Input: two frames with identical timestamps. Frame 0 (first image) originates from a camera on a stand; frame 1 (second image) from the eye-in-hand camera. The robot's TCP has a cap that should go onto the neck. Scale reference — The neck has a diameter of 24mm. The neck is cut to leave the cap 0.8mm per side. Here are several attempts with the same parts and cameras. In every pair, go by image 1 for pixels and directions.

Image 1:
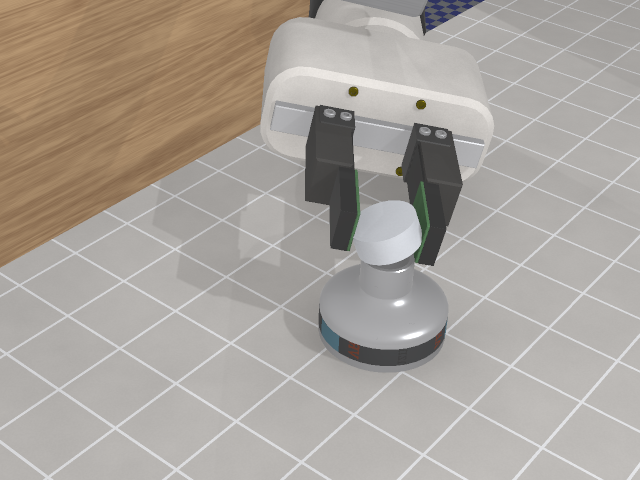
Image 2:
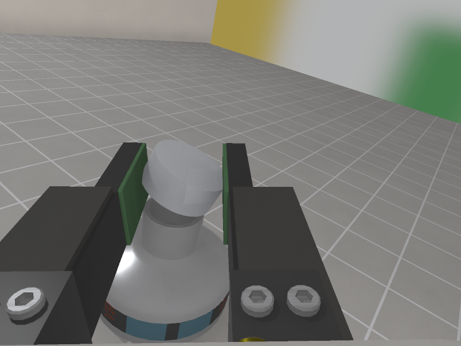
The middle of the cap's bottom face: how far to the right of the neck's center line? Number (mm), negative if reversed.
0.4
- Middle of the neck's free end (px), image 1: [388, 255]

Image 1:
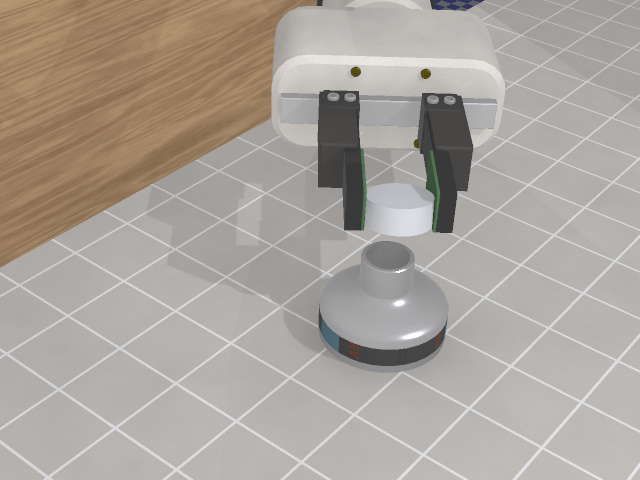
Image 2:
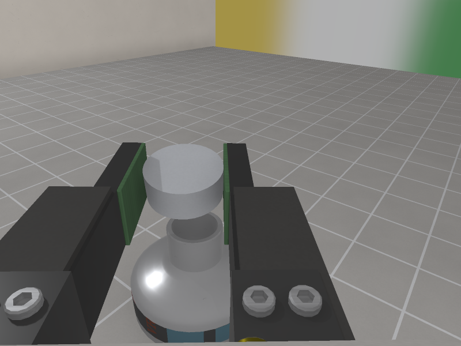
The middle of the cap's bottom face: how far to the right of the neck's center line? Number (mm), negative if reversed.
2.9
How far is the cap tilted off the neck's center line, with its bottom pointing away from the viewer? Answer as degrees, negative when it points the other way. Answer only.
-10.9
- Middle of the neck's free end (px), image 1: [388, 255]

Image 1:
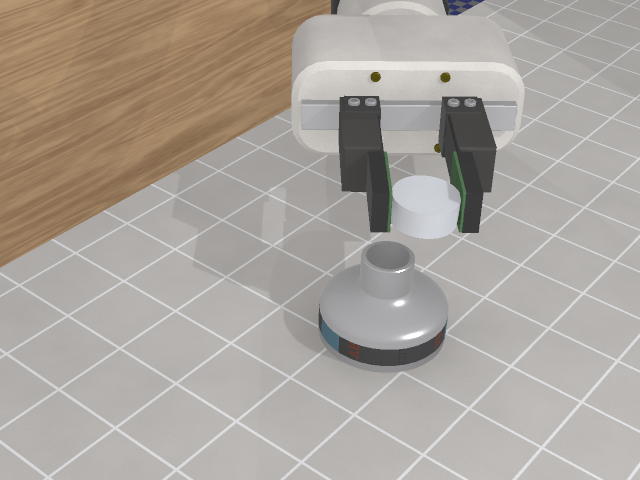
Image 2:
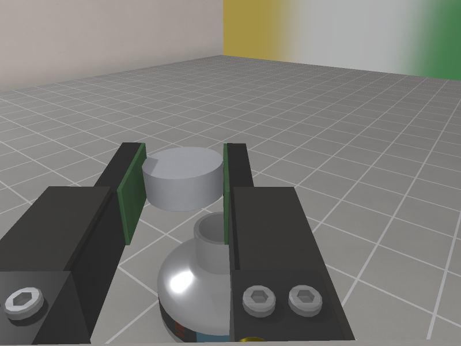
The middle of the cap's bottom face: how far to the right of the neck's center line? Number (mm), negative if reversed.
13.4
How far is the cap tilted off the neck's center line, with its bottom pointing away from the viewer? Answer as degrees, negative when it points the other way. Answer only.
1.3
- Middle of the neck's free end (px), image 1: [388, 255]

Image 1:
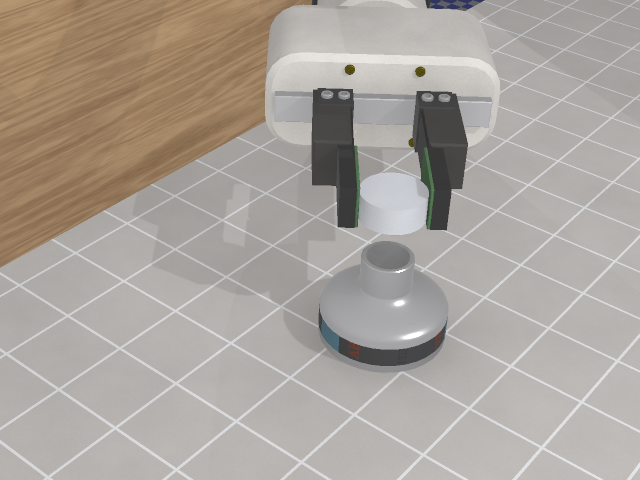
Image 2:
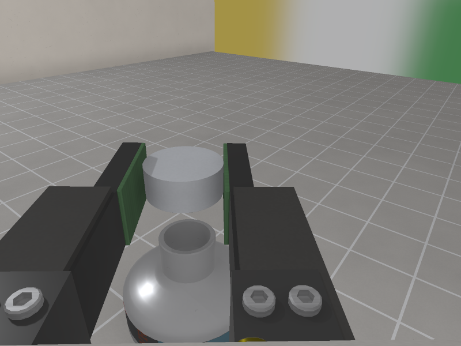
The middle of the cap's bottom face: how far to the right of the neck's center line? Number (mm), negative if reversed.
0.0
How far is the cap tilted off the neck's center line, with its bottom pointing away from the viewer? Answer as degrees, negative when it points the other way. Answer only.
0.0
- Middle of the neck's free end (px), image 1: [388, 255]
